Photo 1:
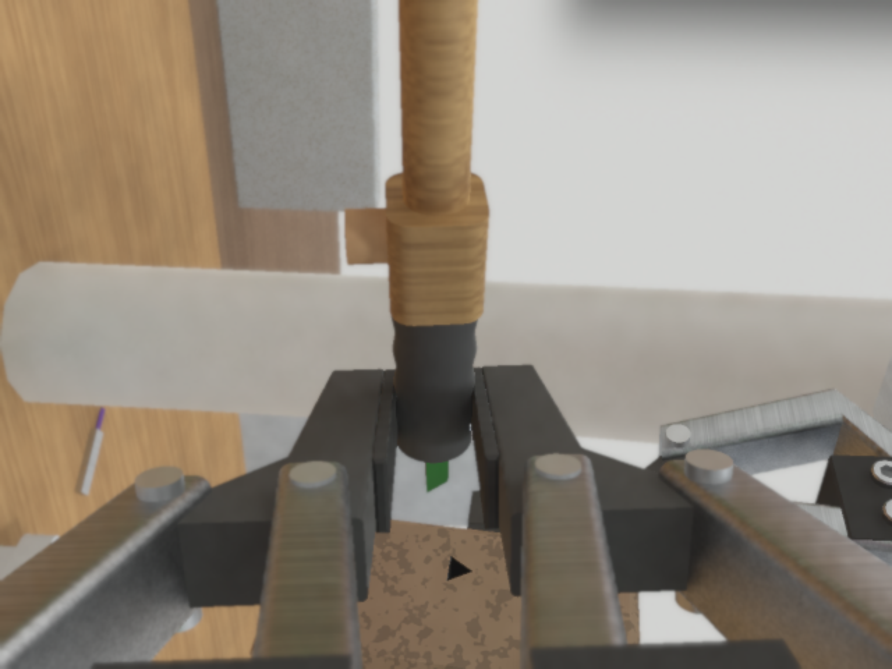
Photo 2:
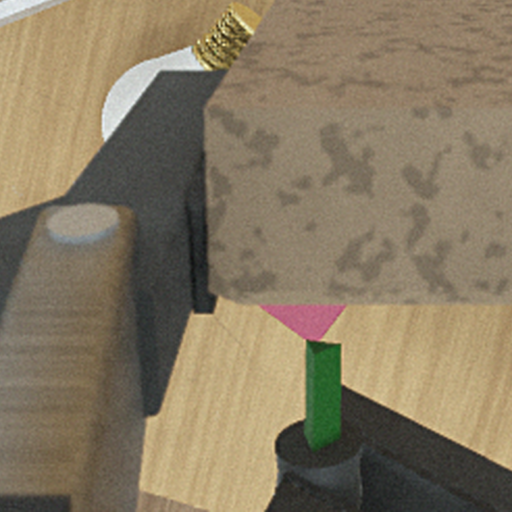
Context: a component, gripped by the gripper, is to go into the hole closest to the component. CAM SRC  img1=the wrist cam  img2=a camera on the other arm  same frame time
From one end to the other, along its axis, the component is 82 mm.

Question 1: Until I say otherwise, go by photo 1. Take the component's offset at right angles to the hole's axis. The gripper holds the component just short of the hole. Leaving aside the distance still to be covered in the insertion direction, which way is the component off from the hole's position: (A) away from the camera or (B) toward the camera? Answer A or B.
A
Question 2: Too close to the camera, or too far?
Too far.
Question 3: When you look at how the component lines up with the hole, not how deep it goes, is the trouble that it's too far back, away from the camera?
Yes
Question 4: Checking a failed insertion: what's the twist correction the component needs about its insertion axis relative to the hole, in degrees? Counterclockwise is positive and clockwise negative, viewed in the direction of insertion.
-13°
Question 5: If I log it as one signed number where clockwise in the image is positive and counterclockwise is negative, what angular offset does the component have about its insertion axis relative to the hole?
-13°
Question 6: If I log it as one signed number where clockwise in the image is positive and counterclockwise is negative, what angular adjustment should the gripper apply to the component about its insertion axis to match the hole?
13°
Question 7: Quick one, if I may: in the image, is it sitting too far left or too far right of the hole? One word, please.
left
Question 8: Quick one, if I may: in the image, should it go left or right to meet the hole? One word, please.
right
